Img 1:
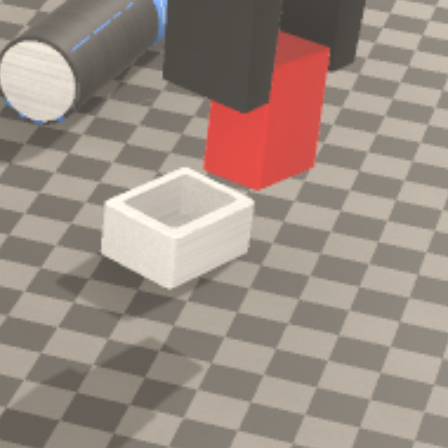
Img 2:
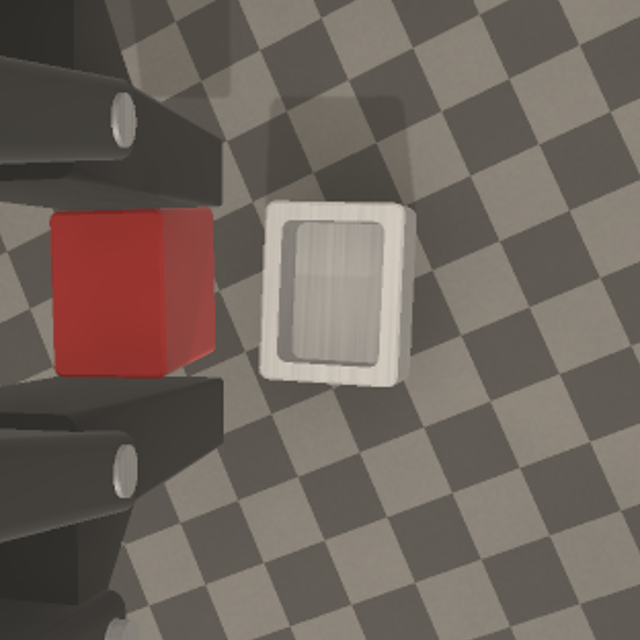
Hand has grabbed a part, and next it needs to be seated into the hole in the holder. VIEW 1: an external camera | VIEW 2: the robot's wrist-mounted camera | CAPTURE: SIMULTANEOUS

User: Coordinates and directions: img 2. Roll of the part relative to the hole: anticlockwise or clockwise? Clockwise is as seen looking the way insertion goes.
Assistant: anticlockwise

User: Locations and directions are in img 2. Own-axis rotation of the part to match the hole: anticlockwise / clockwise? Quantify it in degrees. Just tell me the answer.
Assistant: clockwise, 3 degrees
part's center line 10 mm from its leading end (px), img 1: (264, 121)
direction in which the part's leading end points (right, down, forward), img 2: [0.30, -0.10, 0.95]
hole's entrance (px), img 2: (329, 292)

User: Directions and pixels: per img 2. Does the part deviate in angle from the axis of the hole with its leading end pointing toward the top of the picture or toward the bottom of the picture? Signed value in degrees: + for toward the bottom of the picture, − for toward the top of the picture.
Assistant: -4

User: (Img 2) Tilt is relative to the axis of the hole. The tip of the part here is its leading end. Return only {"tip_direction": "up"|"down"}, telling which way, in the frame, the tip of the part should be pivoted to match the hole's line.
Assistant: {"tip_direction": "down"}
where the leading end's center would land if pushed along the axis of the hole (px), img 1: (249, 238)
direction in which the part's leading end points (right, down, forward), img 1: [-0.07, 0.89, 0.44]
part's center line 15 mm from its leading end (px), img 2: (131, 288)

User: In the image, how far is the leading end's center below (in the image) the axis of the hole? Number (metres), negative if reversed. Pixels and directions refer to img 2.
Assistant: -0.002

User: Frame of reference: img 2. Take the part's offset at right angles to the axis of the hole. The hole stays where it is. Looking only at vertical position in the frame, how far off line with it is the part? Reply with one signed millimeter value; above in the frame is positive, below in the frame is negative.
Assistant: +2 mm
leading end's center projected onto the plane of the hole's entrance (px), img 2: (199, 280)
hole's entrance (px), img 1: (180, 200)
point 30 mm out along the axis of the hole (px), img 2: (277, 295)
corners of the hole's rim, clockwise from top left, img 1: (120, 201), (186, 173), (239, 199), (174, 229)
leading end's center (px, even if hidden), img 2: (165, 280)
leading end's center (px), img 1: (258, 169)

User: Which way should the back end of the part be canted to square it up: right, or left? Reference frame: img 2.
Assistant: It should be canted left.

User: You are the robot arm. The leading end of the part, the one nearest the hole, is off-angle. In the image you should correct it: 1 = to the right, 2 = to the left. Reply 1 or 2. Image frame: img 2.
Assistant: 1
